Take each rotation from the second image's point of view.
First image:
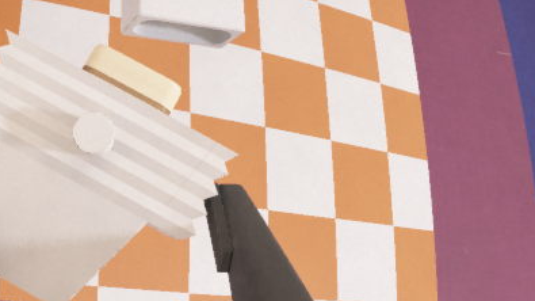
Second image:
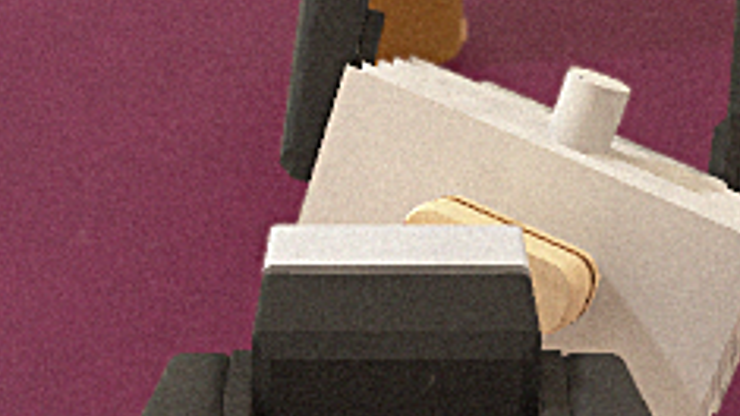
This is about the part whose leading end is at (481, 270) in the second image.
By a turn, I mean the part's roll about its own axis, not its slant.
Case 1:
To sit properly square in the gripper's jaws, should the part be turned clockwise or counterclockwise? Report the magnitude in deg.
Counterclockwise, 2°
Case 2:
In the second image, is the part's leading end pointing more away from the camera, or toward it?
Toward
